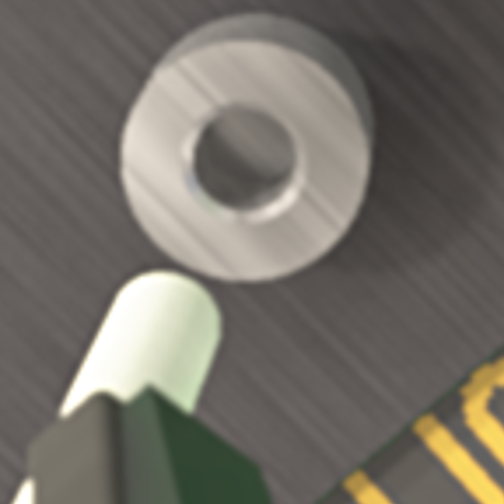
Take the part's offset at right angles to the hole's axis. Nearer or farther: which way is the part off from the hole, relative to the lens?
Farther

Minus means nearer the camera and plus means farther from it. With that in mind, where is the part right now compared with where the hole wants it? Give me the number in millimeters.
+2 mm

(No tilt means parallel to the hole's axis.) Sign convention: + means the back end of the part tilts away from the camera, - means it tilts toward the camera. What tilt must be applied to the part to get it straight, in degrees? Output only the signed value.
-4

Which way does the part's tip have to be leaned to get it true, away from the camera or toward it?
Away

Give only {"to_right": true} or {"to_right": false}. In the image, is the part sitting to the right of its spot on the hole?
{"to_right": false}

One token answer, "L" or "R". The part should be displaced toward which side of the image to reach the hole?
R
